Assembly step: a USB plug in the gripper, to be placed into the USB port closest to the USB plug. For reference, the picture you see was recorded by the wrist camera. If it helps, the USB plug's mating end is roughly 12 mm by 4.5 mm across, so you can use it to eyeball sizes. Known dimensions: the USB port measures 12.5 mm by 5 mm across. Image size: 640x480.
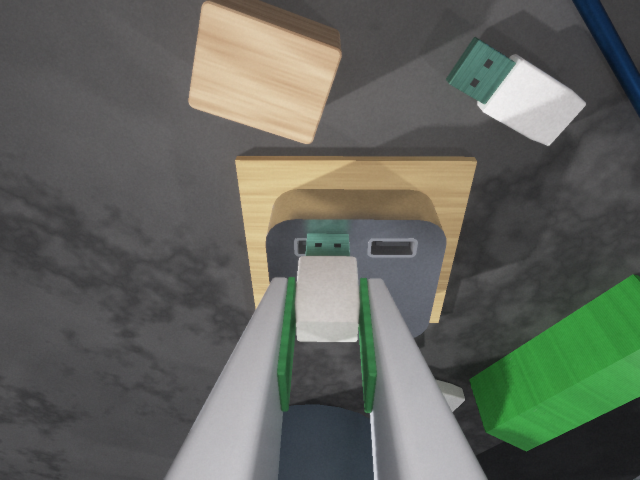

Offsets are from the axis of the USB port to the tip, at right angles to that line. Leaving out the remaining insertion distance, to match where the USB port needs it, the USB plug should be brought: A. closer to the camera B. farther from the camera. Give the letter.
B
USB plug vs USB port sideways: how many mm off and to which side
2.7 mm, right
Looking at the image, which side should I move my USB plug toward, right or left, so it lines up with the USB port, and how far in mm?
Left, 2.7 mm
